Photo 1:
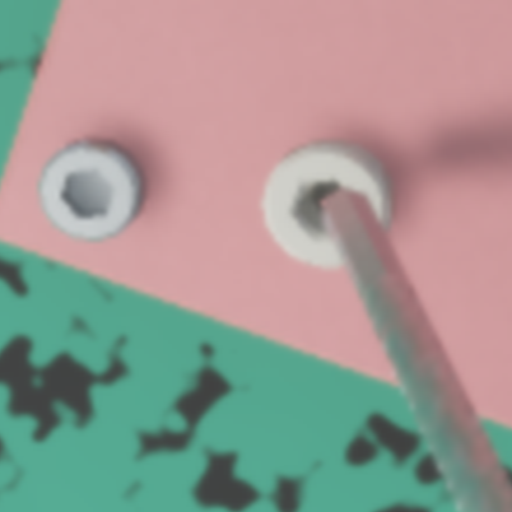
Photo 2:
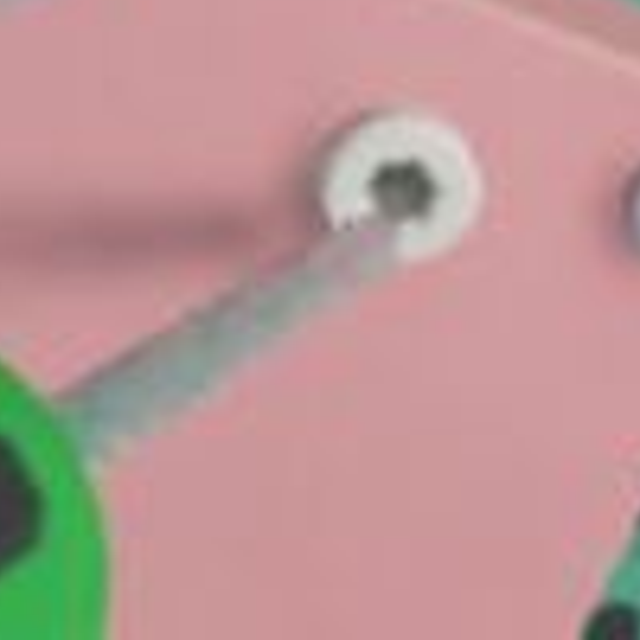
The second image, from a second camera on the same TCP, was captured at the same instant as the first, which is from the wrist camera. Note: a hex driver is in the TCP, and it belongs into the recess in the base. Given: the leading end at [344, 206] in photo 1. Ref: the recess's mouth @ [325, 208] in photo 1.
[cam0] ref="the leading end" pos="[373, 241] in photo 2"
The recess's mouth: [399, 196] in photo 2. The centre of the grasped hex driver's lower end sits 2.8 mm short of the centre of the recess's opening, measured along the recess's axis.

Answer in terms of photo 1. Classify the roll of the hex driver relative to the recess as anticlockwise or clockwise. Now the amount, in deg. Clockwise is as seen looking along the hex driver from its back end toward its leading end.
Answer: Anticlockwise, 22°

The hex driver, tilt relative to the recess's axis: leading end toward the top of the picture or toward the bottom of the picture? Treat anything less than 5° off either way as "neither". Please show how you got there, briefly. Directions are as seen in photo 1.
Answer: Leading end at [344, 206]
30 mm back along its center line: [487, 500]
If it were straight, that would be at [230, 348]
The difference has a component of 180.4 px toward the bottom of the picture
At about 18.35 px/mm, that's 180.4 / 18.35 = 9.8 mm
Its back end leans asin(9.8 / 30) = 19° that way, so its leading end points toward the top of the picture
Answer: Up

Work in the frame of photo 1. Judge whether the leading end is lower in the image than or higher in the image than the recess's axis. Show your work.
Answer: Leading end at [344, 206], recess at [325, 208]
Gap along the axis ≈ 2.8 mm
Pushed straight in, it lands at [353, 195]
Its miss has a component of 12.6 px toward the top of the picture
Scale that way ≈ 16.03 px/mm
Offset = 12.6 / 16.03 = 0.8 mm
Answer: Higher

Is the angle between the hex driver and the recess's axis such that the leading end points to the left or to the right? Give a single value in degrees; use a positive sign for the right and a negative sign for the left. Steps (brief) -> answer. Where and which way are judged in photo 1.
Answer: Leading end at [344, 206]
30 mm back along its center line: [487, 500]
If it were straight, that would be at [230, 348]
The difference has a component of 230.2 px to the right
At about 19.35 px/mm, that's 230.2 / 19.35 = 11.9 mm
Its back end leans asin(11.9 / 30) = 23° that way, so its leading end points to the left
Answer: -23
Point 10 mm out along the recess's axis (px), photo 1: [291, 250]
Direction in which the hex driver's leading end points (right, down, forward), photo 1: [-0.43, -0.53, 0.73]
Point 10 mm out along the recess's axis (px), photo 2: [439, 310]
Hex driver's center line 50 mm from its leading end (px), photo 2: [63, 439]
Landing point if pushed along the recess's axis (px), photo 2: [363, 210]
